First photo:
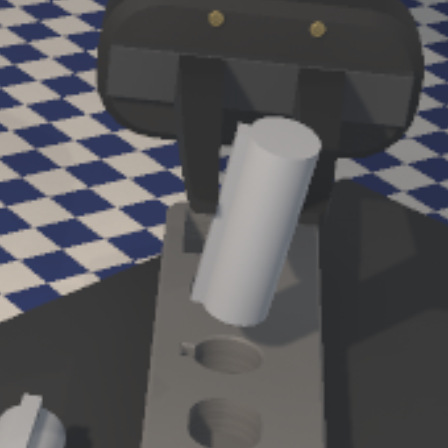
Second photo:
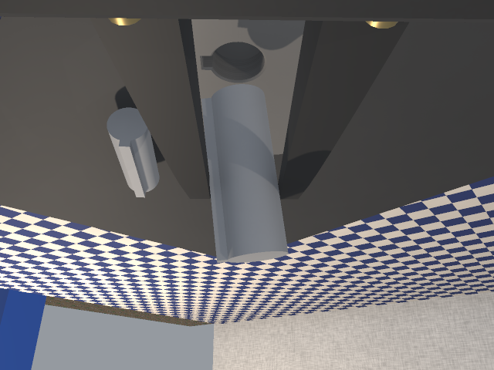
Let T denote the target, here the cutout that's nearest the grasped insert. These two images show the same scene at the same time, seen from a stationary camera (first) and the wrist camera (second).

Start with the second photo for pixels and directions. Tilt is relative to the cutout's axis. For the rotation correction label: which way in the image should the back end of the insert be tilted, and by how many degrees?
Left, 7°
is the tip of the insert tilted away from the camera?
no
